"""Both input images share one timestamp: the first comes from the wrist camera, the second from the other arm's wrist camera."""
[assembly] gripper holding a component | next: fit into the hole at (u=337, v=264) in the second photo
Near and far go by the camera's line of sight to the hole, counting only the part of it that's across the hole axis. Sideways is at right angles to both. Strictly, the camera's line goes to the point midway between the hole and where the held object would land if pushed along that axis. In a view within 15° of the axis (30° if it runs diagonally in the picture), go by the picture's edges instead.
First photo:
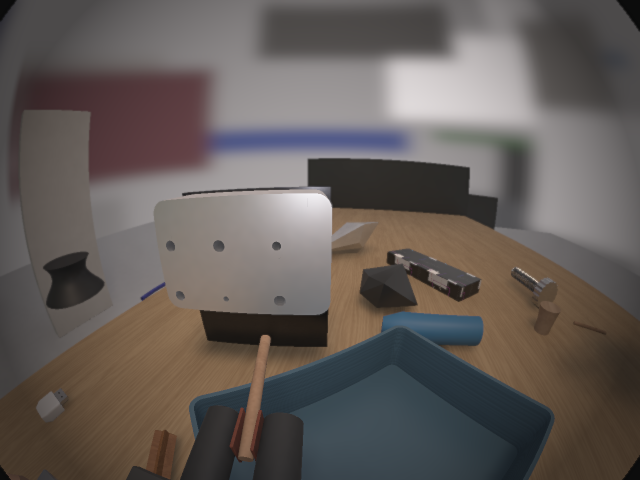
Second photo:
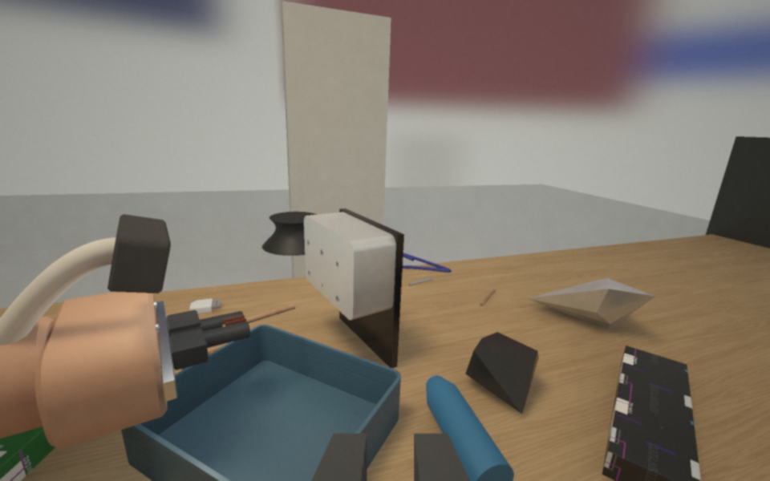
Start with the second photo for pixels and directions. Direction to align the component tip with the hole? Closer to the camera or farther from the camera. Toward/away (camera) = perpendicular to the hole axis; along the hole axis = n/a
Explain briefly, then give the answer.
The second photo: leading end at [294, 306], hole at [337, 264]
The first photo: leading end at [265, 338], hole at [276, 246]
Let g be the gap along the axis, d the offset away from the second photo's camera, and s the offset downward in the second photo
s ≈ 25.6 mm
In the second photo it looks 38.7 mm out along the axis: 0.91 g + 0.4 d - 0.02 s = 38.7
In the first photo it looks 36.2 mm out along the axis: 0.32 g + 0.78 d + 0.54 s = 36.2
Solving: g = 37.2 mm, d = 13.4 mm
=> Closer
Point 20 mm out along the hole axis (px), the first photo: [269, 259]
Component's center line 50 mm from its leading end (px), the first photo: [246, 451]
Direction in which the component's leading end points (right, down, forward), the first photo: [-0.05, -0.32, 0.95]
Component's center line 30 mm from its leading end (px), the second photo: [255, 318]
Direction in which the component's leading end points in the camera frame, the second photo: [0.81, -0.19, 0.55]
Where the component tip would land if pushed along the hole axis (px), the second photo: [336, 296]
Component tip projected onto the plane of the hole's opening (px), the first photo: [277, 297]
